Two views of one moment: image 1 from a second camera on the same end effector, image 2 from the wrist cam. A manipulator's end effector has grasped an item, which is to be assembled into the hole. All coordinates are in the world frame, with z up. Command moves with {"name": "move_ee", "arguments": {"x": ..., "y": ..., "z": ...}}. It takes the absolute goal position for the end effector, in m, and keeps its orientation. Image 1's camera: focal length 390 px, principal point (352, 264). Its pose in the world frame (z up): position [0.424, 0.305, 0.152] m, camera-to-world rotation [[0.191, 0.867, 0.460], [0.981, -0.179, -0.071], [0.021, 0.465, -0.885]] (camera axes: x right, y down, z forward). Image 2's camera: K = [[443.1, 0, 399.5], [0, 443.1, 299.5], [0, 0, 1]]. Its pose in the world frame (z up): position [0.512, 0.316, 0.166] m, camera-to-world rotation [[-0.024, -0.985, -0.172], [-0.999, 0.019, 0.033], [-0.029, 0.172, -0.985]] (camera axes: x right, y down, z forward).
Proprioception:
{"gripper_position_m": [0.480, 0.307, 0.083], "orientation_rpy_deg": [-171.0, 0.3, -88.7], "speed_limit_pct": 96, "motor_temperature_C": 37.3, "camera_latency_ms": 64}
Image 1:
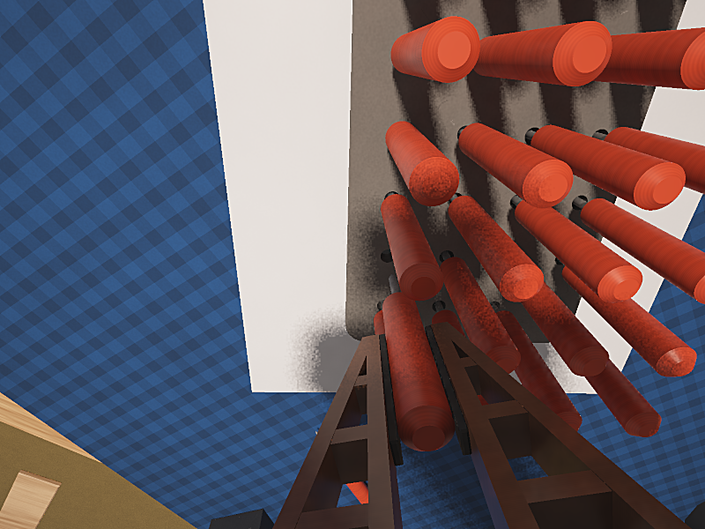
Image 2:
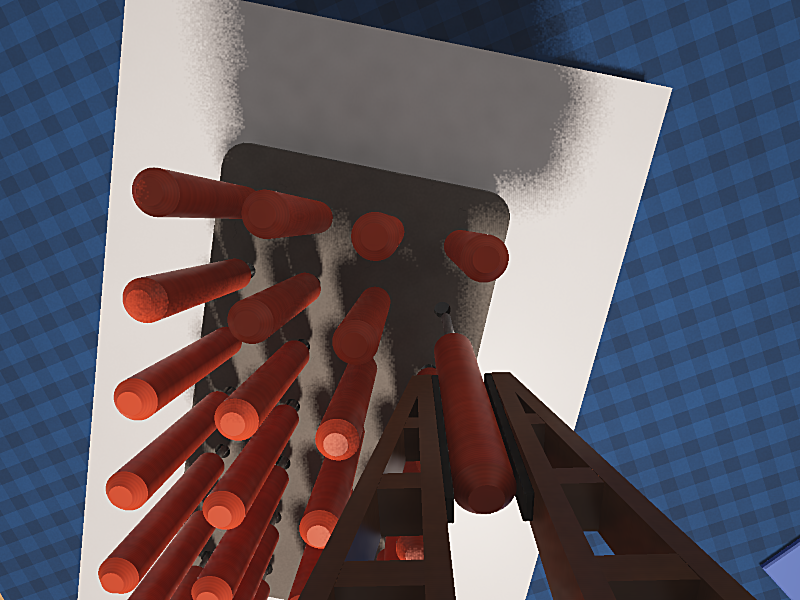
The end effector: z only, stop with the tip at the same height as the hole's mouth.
{"name": "move_ee", "arguments": {"x": 0.480, "y": 0.307, "z": 0.072}}
